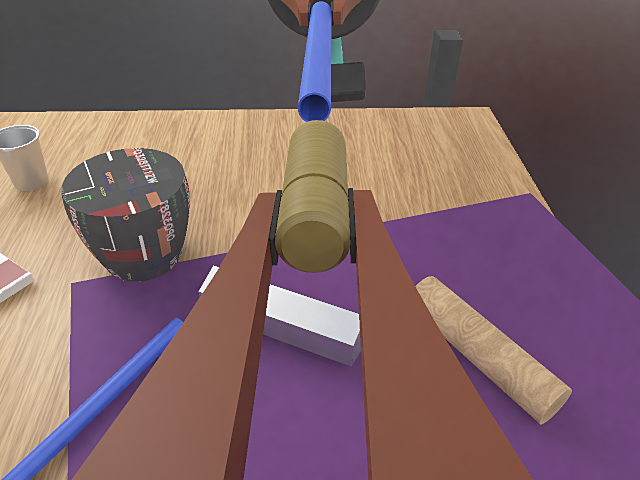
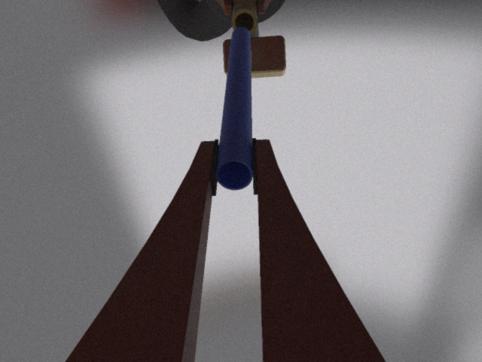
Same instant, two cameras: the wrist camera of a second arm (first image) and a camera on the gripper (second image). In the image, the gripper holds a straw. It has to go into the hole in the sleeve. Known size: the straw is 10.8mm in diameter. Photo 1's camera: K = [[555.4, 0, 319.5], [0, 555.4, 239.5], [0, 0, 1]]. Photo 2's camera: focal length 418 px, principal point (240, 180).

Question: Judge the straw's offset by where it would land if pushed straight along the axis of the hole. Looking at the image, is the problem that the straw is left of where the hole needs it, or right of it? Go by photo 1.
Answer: It's left of it.
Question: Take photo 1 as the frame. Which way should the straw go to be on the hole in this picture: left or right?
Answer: right
